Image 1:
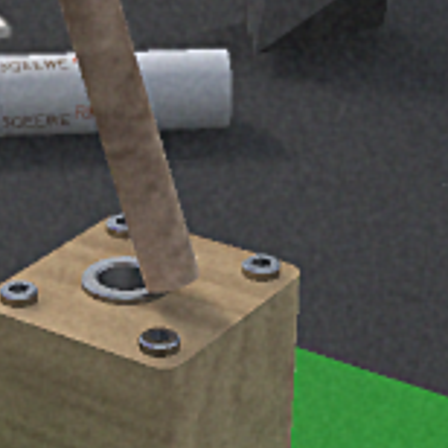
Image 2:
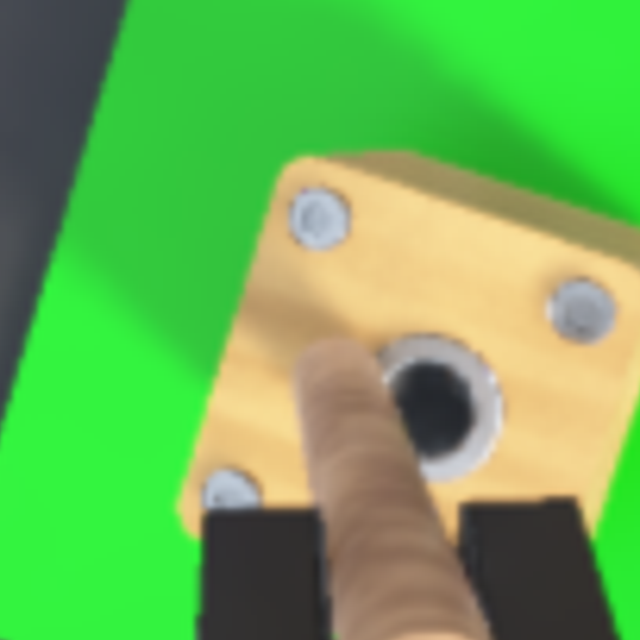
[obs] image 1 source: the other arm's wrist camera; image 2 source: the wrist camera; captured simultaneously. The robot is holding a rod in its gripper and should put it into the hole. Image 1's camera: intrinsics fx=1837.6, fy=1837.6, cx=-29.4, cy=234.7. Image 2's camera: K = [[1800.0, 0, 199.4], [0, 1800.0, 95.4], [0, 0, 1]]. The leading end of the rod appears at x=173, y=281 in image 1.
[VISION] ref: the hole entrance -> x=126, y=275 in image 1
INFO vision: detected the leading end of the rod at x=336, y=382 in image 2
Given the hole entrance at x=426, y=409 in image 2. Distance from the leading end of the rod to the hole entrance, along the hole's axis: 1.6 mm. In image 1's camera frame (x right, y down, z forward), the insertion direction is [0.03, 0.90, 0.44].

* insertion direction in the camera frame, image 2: [0.33, 0.01, 0.94]
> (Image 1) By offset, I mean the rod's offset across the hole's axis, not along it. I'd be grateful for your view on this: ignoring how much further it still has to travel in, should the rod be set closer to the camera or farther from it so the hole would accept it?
farther
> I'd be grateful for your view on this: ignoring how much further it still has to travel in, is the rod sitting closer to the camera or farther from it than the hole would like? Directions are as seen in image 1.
closer
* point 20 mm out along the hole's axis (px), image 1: x=126, y=163
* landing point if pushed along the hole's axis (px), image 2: x=340, y=379
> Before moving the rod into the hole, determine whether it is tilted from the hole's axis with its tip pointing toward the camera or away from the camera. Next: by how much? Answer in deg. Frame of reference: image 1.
9° toward
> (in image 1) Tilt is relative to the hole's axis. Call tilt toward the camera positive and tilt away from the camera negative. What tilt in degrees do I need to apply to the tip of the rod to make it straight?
-9°
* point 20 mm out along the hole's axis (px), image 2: x=378, y=446
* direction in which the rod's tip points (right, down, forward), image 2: [0.01, -0.07, 1.00]
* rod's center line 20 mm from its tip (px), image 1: x=138, y=164
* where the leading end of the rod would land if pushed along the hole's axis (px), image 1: x=172, y=290
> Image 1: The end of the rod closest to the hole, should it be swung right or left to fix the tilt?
It should be swung left.
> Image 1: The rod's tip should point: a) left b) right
a
